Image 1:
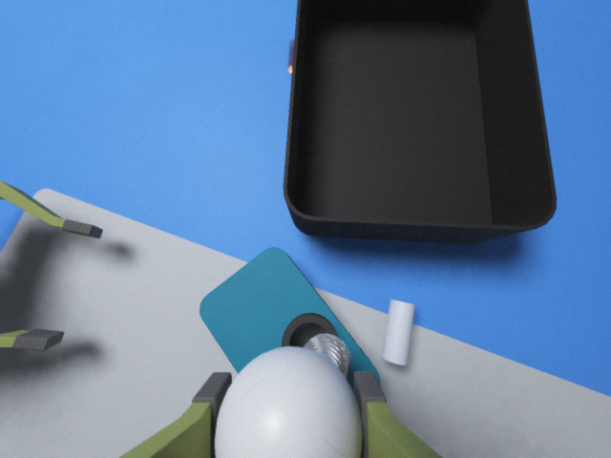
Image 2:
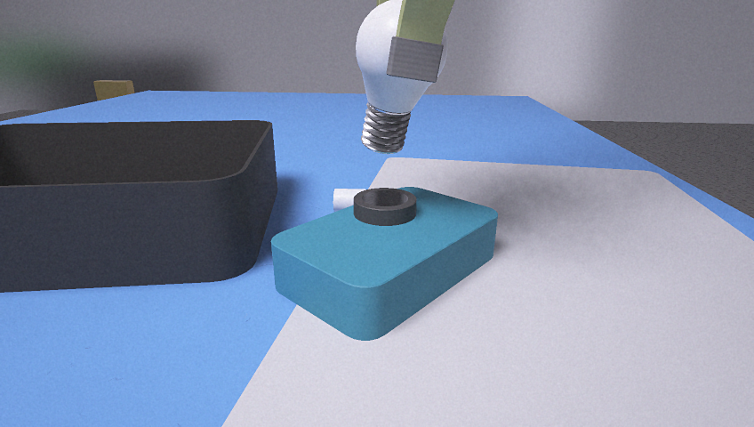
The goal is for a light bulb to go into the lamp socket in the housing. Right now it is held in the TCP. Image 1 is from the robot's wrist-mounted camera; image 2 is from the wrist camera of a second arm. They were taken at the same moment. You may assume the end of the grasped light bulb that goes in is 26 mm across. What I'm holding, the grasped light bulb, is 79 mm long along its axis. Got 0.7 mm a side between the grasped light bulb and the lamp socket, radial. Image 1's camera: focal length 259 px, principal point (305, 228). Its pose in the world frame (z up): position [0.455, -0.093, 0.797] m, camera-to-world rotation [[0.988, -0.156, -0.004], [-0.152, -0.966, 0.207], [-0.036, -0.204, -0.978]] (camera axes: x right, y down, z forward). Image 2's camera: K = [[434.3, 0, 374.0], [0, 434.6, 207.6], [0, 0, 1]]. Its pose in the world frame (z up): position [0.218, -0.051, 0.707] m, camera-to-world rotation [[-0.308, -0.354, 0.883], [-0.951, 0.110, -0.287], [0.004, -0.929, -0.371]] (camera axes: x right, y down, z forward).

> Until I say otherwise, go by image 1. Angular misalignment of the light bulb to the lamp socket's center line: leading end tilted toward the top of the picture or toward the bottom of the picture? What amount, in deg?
7.2° up

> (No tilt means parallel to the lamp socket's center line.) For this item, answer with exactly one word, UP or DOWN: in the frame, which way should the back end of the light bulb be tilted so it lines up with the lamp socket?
UP

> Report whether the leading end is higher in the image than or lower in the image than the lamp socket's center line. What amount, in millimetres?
0.5 mm higher

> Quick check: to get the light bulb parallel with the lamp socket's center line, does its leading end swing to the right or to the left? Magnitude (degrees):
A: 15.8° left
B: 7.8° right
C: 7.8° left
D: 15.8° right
A

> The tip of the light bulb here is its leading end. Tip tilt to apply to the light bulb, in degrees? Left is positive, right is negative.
+15.8°
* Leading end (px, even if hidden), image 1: (327, 357)
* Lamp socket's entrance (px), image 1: (310, 344)
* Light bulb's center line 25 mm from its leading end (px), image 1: (314, 379)
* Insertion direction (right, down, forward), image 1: [0.04, 0.20, 0.98]
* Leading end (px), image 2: (381, 143)
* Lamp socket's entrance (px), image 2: (385, 197)
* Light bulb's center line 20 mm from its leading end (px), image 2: (388, 112)
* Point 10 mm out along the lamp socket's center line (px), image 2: (385, 181)
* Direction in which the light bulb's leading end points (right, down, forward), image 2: [-0.17, 0.79, 0.58]
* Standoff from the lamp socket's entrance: 30.4 mm
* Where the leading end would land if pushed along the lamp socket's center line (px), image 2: (381, 192)
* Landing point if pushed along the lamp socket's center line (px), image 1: (325, 344)

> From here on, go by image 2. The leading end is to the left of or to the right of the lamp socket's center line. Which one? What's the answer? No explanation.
Left
